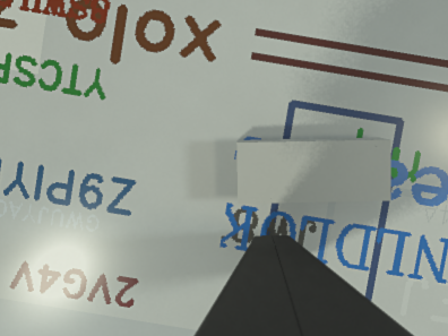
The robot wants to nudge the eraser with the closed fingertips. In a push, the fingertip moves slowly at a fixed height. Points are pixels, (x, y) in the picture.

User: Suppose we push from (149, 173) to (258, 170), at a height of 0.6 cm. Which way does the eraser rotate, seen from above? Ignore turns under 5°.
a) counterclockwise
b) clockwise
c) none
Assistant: c
